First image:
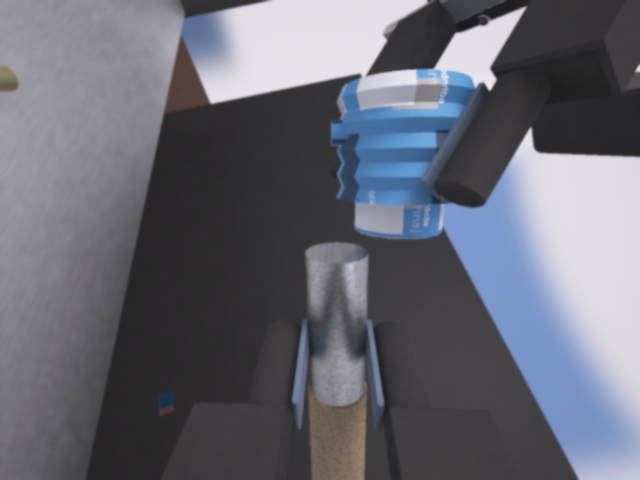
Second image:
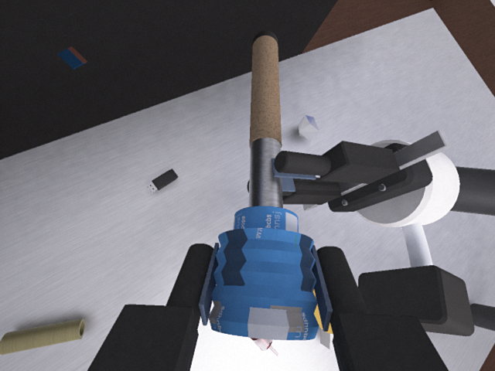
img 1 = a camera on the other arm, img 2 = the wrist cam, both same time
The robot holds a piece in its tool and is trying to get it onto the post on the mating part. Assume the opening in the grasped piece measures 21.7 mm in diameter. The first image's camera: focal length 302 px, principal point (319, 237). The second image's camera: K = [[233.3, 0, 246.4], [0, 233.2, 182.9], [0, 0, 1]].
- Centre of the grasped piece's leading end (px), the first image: (396, 228)
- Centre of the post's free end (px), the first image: (336, 252)
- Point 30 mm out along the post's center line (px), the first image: (336, 155)
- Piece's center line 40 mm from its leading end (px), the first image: (402, 105)
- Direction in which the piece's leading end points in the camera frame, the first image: [0.01, 0.97, 0.24]
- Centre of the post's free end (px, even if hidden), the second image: (265, 222)
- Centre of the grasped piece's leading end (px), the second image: (265, 217)
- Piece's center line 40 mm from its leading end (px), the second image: (262, 316)
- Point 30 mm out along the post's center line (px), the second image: (265, 279)
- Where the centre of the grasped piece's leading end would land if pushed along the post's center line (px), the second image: (265, 208)
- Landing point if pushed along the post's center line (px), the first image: (395, 240)
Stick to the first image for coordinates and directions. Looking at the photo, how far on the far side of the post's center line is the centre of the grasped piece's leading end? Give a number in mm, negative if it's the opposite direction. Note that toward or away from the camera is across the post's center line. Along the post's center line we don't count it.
13.9
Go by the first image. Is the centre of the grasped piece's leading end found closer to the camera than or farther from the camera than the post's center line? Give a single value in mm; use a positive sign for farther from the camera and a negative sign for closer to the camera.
13.9
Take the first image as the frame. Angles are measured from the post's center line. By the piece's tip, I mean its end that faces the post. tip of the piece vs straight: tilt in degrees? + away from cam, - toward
-3°
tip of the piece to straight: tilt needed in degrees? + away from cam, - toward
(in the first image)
+3°
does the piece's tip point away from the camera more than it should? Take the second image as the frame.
yes
